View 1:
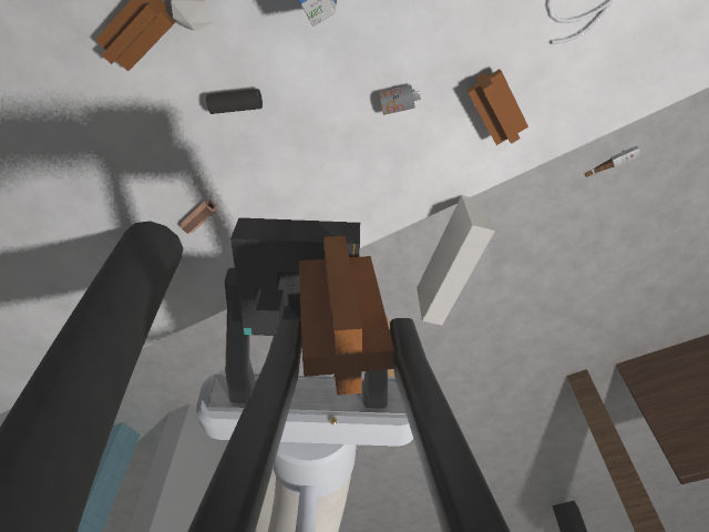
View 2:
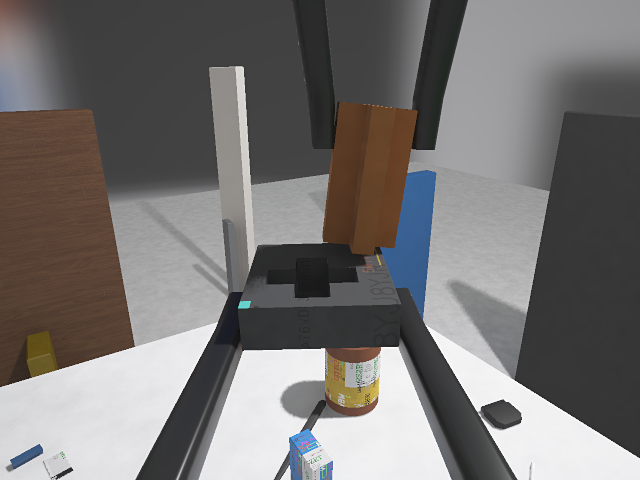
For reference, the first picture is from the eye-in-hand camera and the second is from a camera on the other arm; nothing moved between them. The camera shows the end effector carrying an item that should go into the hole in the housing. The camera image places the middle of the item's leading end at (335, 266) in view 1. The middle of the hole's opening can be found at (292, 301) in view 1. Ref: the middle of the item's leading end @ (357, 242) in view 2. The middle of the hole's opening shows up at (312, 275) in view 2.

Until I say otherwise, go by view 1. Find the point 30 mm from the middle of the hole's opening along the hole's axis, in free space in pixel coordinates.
(284, 348)
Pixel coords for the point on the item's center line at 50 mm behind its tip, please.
(346, 347)
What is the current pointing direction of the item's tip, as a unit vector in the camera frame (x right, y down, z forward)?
[-0.11, -0.57, 0.81]
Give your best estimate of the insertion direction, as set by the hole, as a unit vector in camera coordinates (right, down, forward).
[0.02, -0.61, 0.79]
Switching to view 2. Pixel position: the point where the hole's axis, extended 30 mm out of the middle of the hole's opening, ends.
(309, 202)
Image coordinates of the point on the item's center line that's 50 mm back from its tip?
(374, 126)
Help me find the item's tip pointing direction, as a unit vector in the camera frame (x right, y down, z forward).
[-0.11, 0.94, 0.31]
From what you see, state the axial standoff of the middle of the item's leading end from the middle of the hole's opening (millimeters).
4.0 mm
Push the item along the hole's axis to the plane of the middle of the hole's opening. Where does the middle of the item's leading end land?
(357, 250)
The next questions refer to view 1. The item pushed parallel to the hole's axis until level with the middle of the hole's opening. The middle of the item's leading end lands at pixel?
(335, 261)
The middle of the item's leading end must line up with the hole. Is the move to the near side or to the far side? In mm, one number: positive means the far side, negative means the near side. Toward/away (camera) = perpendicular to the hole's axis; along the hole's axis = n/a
27.0
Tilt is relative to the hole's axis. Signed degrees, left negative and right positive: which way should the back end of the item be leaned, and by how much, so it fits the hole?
-7°
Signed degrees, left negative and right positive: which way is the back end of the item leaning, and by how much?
+7°
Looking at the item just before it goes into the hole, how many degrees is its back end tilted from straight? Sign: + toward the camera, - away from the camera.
+4°
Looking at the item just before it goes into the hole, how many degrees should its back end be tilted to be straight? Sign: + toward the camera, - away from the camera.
-4°
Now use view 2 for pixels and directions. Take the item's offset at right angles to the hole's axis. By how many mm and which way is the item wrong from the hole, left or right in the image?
19.2 mm right
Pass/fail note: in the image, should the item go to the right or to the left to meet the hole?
To the left
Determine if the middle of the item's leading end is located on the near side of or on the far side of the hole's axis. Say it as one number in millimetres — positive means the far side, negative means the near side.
25.7
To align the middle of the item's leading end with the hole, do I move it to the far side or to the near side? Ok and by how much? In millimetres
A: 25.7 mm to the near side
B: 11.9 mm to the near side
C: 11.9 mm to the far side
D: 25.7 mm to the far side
A
